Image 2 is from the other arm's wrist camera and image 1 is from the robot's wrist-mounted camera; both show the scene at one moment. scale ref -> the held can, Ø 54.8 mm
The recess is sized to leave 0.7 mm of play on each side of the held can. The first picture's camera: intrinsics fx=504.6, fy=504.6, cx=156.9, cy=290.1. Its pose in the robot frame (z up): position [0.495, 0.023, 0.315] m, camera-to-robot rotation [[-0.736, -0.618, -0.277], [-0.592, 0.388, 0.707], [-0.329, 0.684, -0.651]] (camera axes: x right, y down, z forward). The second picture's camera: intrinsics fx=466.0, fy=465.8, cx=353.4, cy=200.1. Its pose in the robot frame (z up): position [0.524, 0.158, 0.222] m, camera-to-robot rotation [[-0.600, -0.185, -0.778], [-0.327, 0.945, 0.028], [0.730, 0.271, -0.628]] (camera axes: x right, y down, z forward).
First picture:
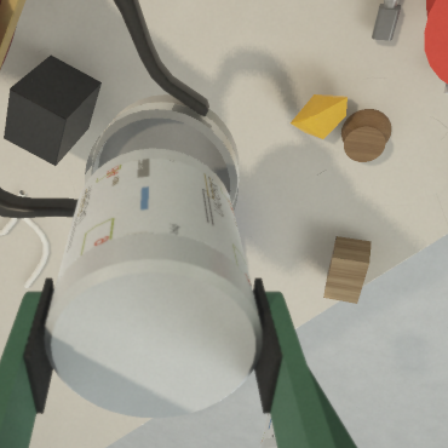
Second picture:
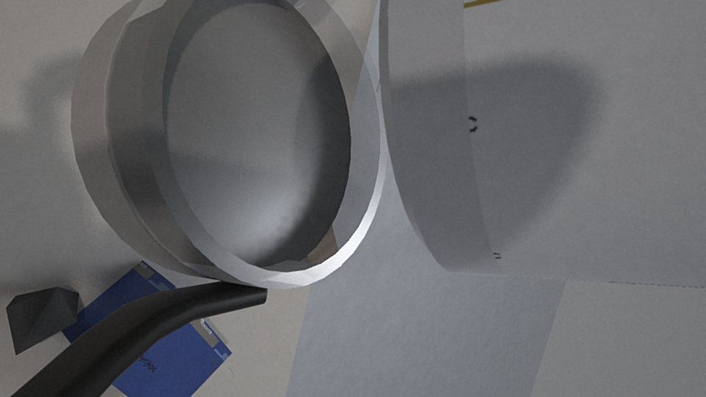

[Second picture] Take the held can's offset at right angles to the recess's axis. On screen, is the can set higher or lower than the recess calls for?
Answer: higher
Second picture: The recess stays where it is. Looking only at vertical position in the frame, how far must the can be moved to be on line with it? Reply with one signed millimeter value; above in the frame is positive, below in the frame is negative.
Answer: -1.4 mm
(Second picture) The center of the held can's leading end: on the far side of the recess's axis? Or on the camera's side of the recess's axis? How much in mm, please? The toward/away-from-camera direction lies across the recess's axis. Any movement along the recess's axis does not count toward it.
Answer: 2.3 mm to the far side
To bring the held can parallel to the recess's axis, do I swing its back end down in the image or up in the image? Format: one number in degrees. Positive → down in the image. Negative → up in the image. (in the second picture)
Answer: -2
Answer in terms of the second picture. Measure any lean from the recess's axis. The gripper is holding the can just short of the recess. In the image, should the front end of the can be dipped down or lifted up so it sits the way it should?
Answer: down
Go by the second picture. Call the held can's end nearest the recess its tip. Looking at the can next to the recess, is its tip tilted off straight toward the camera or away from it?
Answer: Its tip is tilted off toward the camera.
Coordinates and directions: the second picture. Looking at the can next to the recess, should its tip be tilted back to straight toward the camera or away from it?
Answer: Its tip should be tilted back away from the camera.
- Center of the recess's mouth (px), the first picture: (160, 189)
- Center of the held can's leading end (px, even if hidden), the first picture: (154, 220)
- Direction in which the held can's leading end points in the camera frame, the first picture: [0.00, -0.62, 0.79]
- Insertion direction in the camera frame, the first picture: [0.15, -0.55, 0.82]
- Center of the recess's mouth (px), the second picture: (298, 125)
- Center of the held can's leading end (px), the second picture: (446, 95)
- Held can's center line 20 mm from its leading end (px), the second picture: (590, 77)
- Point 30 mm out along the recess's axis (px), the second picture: (438, 106)
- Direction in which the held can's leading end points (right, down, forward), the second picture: [-0.88, 0.01, 0.47]
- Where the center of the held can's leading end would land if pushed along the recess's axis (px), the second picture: (304, 117)
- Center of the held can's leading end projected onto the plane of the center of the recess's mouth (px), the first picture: (166, 187)
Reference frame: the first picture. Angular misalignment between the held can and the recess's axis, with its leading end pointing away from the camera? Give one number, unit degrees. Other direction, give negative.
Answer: -1
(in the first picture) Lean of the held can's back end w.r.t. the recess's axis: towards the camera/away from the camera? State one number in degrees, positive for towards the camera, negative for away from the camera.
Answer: -1
